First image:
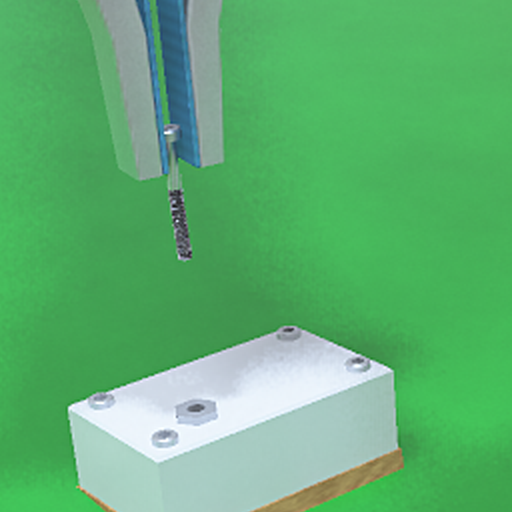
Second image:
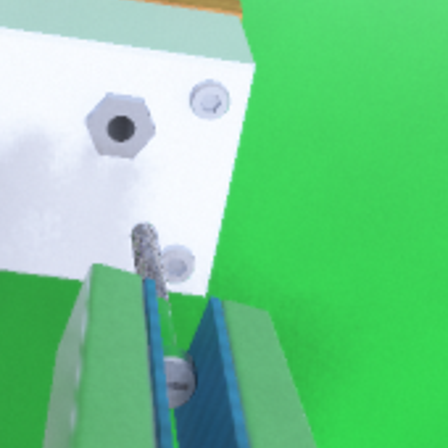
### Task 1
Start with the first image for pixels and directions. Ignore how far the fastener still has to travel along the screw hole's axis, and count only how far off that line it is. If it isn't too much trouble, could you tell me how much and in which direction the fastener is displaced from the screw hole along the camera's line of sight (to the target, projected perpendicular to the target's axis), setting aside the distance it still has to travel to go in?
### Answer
4 mm toward the camera
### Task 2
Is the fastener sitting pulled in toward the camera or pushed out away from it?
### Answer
Pulled in toward the camera, 4 mm.
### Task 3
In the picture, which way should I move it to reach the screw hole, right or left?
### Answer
left
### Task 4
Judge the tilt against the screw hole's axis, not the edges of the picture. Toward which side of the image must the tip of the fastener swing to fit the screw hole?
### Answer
Left
